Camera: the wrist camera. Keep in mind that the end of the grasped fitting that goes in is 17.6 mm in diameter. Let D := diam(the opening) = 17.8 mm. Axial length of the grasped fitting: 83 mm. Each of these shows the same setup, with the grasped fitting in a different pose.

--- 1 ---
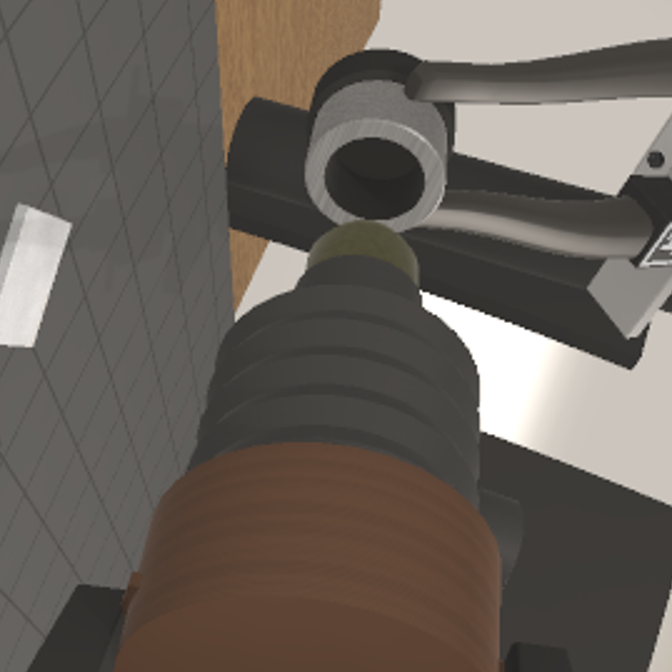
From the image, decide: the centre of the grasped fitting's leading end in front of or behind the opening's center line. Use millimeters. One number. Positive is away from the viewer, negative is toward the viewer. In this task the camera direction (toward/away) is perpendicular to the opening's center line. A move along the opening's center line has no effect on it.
0.0
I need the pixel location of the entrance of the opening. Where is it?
(374, 179)
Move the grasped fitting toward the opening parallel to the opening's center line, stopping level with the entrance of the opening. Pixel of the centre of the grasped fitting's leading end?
(374, 179)

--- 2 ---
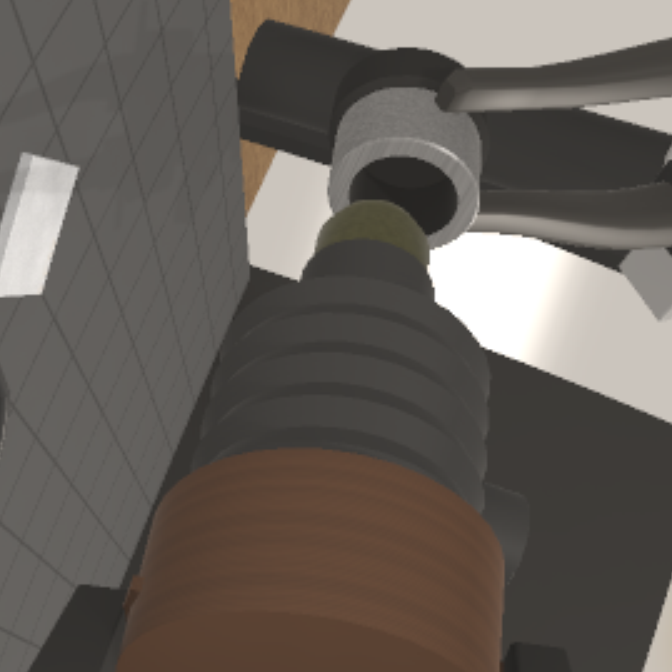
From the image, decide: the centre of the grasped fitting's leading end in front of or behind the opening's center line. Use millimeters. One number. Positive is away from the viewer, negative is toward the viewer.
0.5
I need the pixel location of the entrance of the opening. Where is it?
(403, 198)
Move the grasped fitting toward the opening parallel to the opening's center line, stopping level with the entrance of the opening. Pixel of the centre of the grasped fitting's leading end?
(379, 198)

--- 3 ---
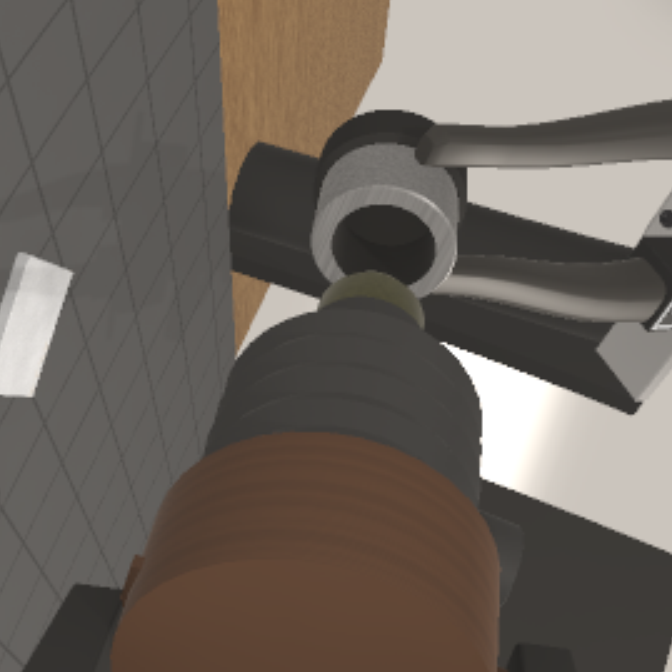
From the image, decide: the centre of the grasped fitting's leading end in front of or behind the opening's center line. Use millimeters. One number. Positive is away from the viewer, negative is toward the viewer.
5.6
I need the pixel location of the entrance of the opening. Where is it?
(383, 248)
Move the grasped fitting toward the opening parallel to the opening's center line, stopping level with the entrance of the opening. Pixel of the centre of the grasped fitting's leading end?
(376, 274)

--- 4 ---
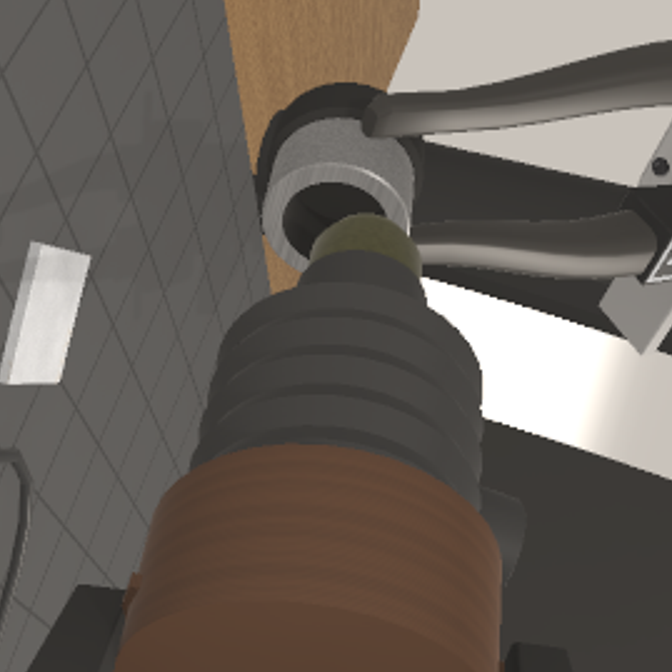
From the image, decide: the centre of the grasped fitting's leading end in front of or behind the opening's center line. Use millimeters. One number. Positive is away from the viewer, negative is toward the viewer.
-2.4
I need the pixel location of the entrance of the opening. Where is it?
(335, 225)
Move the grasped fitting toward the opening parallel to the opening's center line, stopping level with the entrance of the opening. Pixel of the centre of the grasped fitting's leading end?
(371, 219)

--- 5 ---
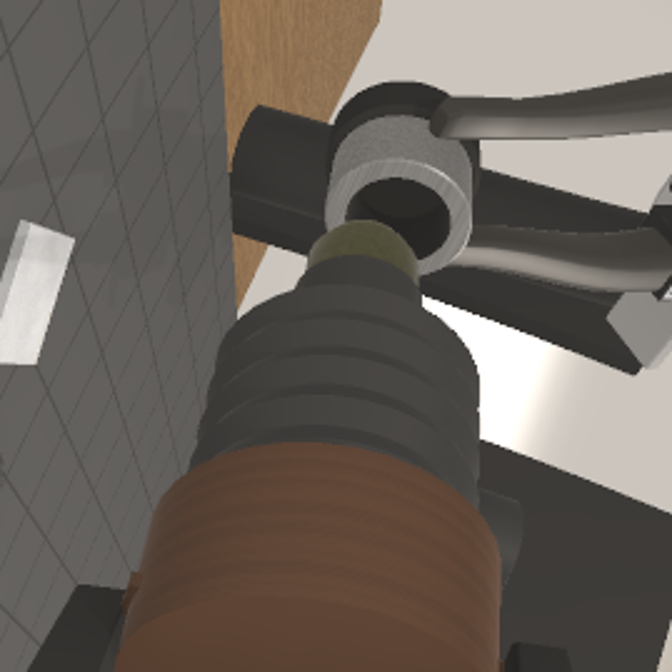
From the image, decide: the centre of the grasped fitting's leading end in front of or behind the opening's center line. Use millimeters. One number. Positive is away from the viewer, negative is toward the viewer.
-0.4
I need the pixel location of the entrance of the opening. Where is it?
(398, 221)
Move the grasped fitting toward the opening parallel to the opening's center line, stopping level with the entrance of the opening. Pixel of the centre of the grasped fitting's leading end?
(369, 216)

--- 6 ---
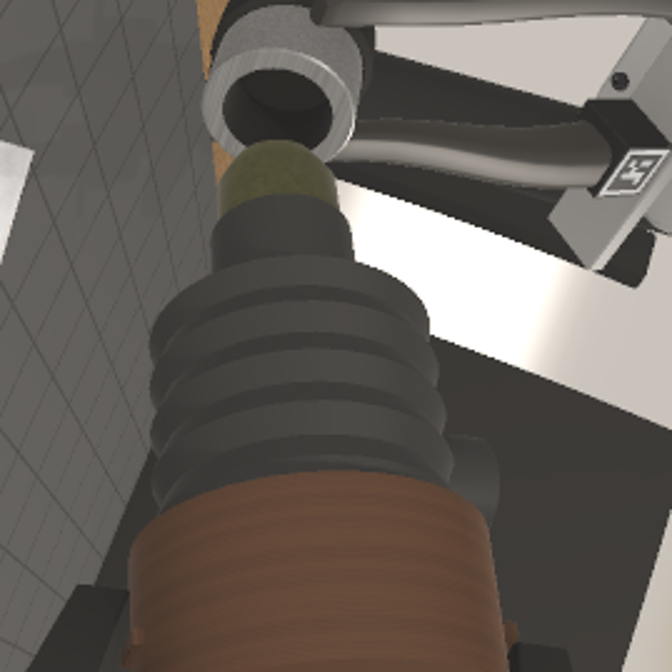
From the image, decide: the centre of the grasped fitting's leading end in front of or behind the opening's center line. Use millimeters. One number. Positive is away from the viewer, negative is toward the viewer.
-1.1
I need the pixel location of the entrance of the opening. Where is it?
(277, 113)
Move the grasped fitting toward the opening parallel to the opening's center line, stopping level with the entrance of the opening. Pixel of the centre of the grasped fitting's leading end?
(289, 110)

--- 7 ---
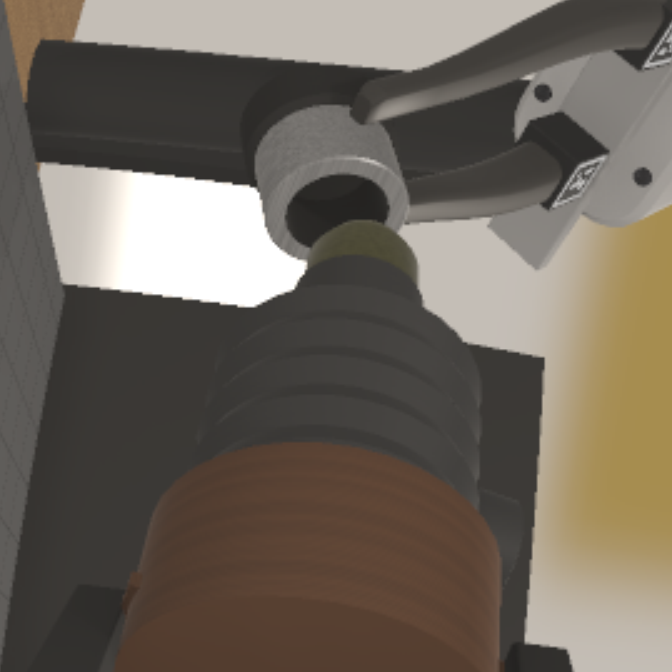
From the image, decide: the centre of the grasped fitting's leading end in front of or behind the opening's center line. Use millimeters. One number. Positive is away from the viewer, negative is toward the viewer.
-1.6
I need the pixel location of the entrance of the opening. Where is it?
(337, 213)
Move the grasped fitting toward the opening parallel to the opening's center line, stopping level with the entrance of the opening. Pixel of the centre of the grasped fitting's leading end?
(351, 203)

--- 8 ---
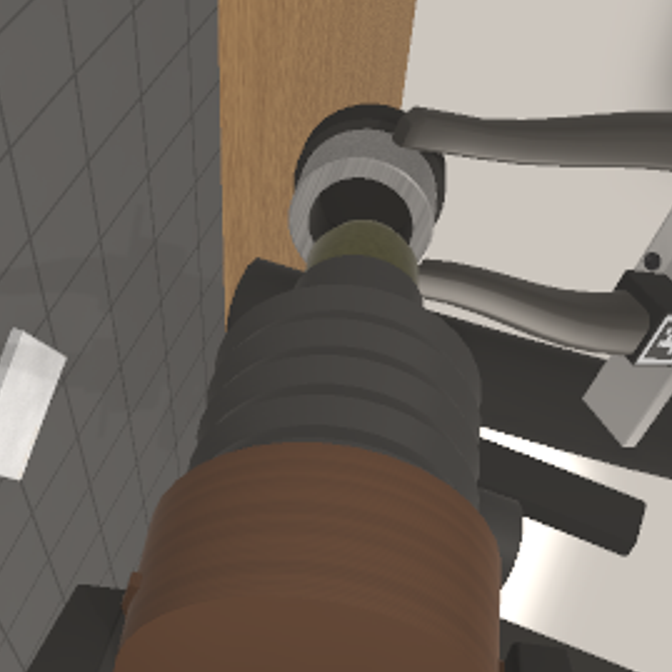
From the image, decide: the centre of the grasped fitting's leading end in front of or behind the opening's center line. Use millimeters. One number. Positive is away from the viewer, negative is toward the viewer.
-0.6
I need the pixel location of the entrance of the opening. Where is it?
(360, 225)
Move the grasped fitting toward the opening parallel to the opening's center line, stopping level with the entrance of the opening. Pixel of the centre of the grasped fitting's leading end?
(371, 224)
